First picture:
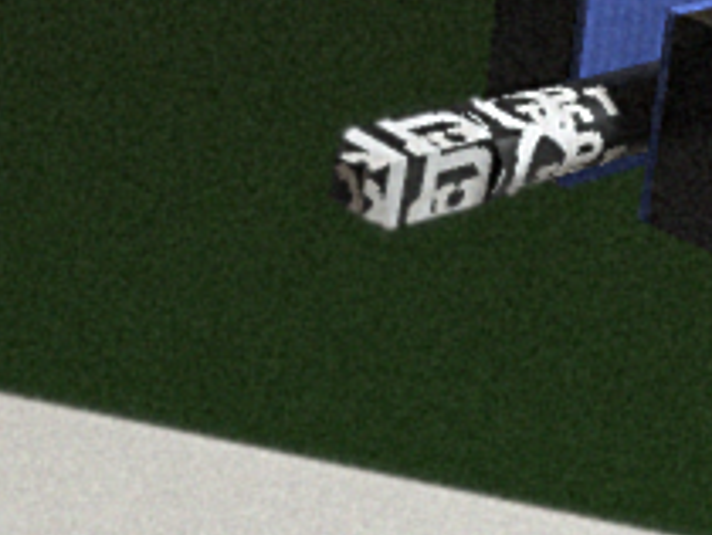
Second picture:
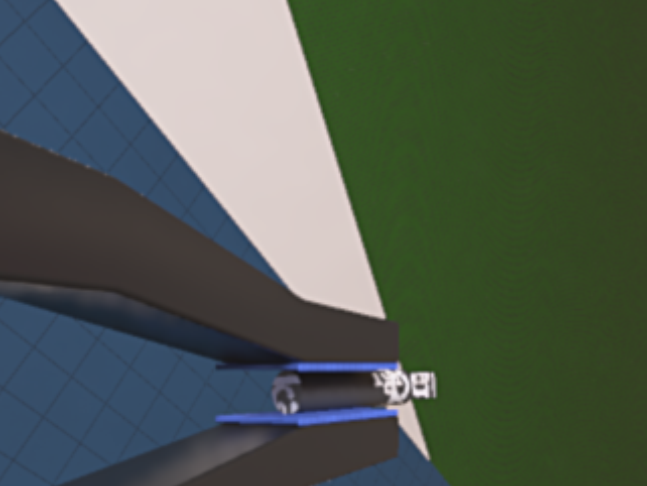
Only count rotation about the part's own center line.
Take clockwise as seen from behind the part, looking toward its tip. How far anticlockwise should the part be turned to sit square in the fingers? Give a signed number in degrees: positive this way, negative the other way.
-5
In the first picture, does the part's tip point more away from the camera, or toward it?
Toward
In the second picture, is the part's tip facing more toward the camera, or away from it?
Away
